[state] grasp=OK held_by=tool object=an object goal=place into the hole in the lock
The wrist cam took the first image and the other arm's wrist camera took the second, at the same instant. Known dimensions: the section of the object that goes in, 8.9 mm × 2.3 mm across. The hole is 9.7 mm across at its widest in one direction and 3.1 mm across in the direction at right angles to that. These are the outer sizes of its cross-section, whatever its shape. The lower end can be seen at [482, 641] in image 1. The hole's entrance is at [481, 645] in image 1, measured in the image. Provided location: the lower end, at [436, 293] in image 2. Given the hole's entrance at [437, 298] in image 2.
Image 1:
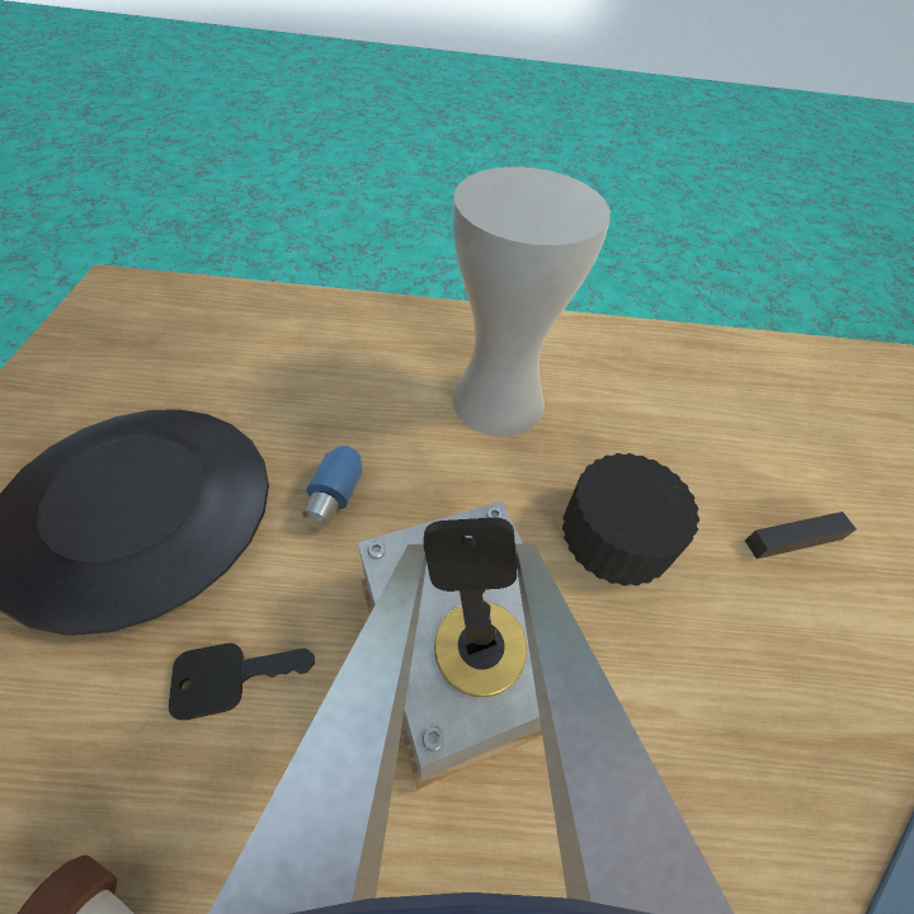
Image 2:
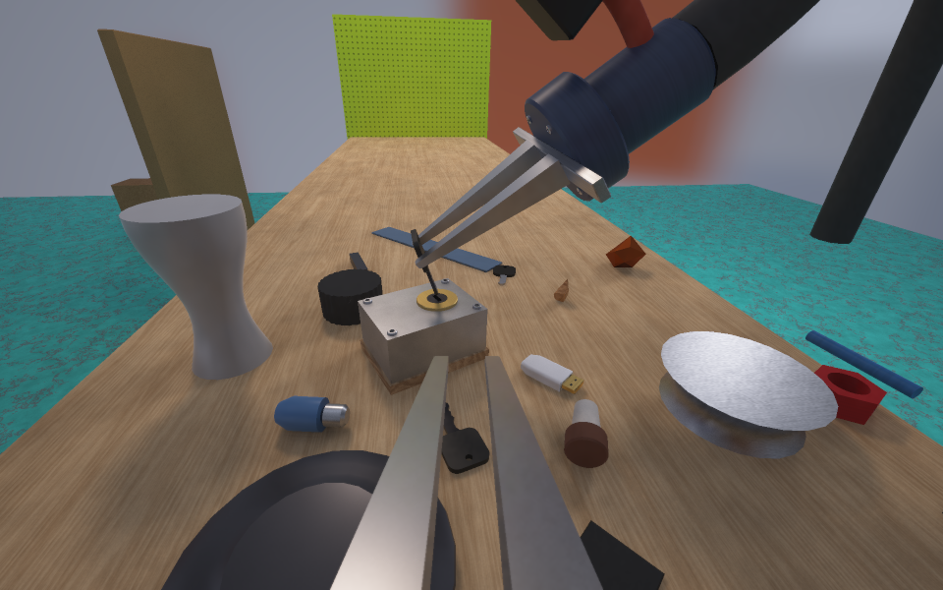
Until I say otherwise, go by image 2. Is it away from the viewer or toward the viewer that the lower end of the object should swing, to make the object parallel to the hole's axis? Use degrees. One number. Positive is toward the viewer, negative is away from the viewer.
12
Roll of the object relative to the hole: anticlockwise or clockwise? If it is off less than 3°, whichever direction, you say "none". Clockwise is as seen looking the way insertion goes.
clockwise
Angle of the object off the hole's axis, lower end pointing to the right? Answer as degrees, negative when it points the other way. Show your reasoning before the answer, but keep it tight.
Lower end at [436, 293]
50 mm back along its center line: [414, 236]
If it were straight, that would be at [435, 226]
The difference has a component of 21.1 px to the left
At about 1.56 px/mm, that's 21.1 / 1.56 = 13.5 mm
Its top leans asin(13.5 / 50) = 16° that way, so its lower end points to the right
So: 16
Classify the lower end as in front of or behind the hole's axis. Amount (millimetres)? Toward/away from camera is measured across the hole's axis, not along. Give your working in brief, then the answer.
Image 2: lower end at [436, 293], hole at [437, 298]
Image 1: lower end at [482, 641], hole at [481, 645]
Let g be the gap along the axis, d the offset away from image 2's camera, and s the offset to the right in image 2
s ≈ 0.0 mm
In image 2 it looks 3.1 mm out along the axis: 0.88 g + 0.48 d = 3.1
In image 1 it looks 0.1 mm across the axis (right is positive): 0.98 d + 0.19 s = 0.1
Solving: g = 3.5 mm, d = 0.1 mm
So: 0.1 mm behind
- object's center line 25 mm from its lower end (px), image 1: [475, 588]
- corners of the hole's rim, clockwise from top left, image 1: [465, 645], [493, 635], [497, 644], [468, 655]
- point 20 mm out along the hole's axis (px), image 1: [487, 623]
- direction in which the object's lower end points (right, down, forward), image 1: [0.09, 0.81, 0.58]
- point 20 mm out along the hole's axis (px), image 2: [436, 272]
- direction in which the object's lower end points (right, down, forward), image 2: [0.24, 0.73, 0.63]
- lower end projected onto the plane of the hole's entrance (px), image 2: [437, 298]
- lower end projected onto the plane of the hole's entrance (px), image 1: [481, 645]
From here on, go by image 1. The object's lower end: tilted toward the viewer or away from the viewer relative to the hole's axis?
toward
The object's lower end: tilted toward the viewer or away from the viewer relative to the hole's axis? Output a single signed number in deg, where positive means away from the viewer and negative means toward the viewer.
-14
